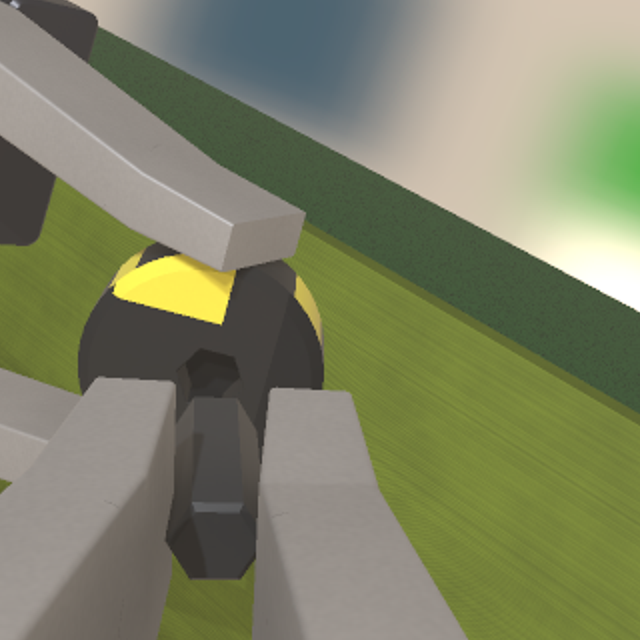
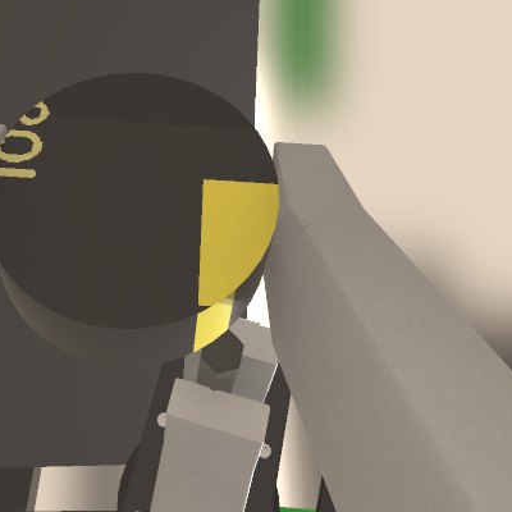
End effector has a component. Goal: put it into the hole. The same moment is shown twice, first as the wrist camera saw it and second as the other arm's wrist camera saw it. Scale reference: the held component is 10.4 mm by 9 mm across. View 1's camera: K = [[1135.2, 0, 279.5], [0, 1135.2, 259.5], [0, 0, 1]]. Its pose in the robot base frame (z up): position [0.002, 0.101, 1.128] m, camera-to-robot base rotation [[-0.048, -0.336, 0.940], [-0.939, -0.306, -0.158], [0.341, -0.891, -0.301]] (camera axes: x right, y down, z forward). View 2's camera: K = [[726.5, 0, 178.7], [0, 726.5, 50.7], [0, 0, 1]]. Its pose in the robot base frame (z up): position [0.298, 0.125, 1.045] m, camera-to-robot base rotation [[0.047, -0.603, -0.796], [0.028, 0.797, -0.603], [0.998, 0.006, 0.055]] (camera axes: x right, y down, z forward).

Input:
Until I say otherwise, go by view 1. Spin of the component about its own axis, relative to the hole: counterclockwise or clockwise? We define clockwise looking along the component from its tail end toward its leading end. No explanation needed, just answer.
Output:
counterclockwise
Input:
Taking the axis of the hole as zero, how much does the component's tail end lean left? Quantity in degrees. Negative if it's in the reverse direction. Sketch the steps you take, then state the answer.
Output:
Leading end at (214, 428)
20 mm back along its center line: (215, 513)
If it were straight, that would be at (197, 509)
The difference has a component of 19.1 px right
At about 9.4 px/mm, that's 19.1 / 9.4 = 2.0 mm
Its tail end leans asin(2.0 / 20) = 6° that way, so its leading end points left
So: -6
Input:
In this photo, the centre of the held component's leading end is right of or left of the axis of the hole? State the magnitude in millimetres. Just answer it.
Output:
2.2 mm right
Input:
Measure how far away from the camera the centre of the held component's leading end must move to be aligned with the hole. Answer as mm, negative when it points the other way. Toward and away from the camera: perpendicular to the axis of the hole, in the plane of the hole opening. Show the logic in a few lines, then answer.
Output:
View 1: leading end at (214, 428), hole at (210, 380)
View 2: leading end at (222, 349), hole at (135, 224)
Let g be the gap along the axis, d the offset away from view 1's camera, and s the offset to the right in view 1
s ≈ 2.2 mm
In view 1 it looks 5.6 mm out along the axis: 0.4 g + 0.92 d - 0.01 s = 5.6
In view 2 it looks 28.4 mm out along the axis: 0.49 g - 0.14 d - 0.86 s = 28.4
Solving: g = 56.5 mm, d = -18.5 mm
So: 18.5
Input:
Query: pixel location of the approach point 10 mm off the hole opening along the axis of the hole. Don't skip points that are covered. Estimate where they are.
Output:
(204, 403)
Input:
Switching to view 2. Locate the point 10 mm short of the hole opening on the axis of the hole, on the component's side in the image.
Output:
(136, 253)
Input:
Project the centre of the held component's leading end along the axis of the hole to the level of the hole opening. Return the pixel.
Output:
(246, 223)
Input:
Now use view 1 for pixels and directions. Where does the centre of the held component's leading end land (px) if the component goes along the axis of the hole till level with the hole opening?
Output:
(245, 284)
